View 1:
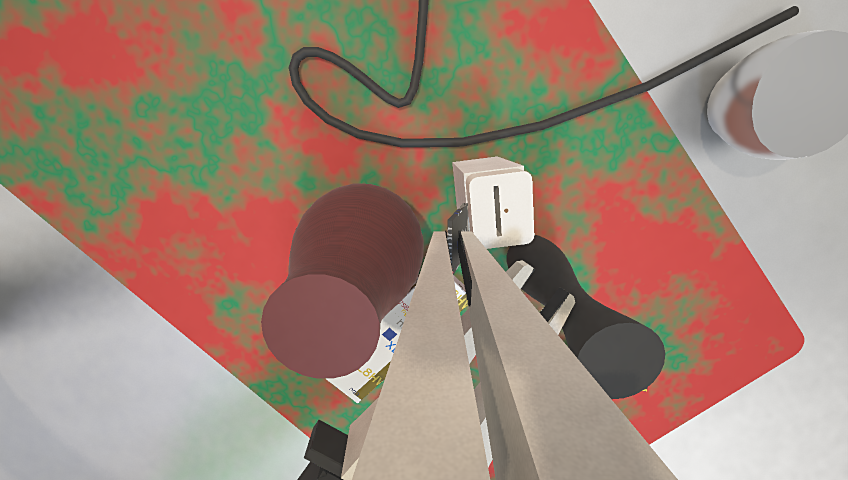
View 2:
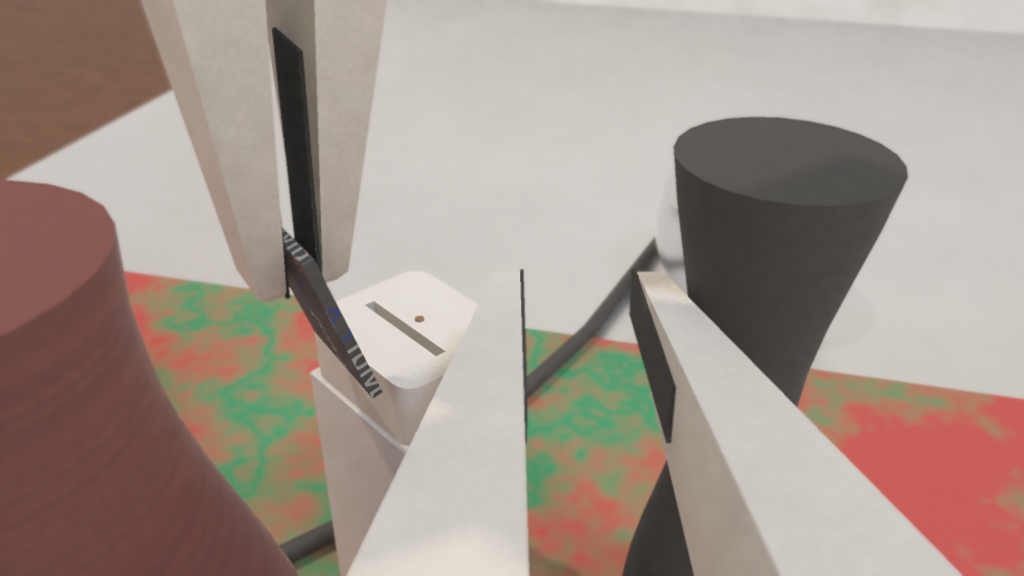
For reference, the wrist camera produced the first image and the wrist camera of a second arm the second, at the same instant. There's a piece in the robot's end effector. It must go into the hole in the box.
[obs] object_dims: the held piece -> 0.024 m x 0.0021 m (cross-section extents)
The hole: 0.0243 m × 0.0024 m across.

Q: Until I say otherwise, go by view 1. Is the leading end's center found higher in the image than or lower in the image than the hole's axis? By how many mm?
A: Lower, 7 mm
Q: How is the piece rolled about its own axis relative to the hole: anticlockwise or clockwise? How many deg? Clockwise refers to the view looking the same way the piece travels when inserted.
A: Clockwise, 7.1°
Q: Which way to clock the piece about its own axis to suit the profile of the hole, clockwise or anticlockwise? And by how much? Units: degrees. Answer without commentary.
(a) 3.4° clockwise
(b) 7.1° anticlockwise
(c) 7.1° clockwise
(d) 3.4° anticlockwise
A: b
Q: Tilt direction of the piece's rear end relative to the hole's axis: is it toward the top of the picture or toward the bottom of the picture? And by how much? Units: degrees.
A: Down, 1.3°
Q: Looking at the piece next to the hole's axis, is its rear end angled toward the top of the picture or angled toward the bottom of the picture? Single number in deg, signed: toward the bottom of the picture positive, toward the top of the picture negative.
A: 1.3
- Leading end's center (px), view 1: (464, 228)
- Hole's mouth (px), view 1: (497, 211)
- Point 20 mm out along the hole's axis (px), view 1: (507, 221)
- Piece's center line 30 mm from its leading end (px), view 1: (450, 248)
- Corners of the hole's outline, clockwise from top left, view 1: (493, 186), (498, 185), (501, 235), (496, 236)
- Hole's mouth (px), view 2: (403, 327)
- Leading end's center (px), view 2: (347, 361)
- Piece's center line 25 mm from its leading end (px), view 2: (293, 261)
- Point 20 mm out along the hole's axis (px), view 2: (396, 239)
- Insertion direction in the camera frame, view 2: [-0.01, 0.85, 0.53]
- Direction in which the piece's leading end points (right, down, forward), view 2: [0.22, 0.71, 0.67]
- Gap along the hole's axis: 3 mm
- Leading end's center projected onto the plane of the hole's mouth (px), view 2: (348, 372)
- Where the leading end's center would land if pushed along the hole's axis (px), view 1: (464, 226)
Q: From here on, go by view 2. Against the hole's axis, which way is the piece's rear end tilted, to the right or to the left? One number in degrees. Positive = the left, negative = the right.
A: 15.3
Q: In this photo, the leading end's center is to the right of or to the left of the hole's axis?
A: Left
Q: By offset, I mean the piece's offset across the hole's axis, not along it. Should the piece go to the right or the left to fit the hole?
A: It should go to the right.
